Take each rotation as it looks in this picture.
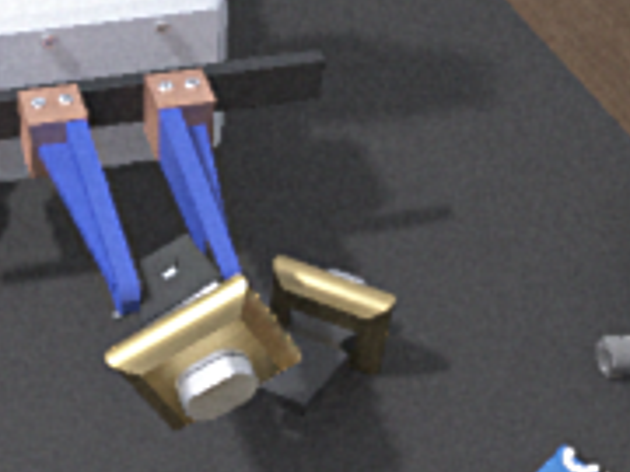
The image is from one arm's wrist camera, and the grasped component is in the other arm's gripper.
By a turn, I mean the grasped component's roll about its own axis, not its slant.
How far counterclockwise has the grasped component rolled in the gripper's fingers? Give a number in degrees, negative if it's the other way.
30
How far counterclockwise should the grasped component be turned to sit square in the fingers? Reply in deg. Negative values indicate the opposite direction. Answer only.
-30
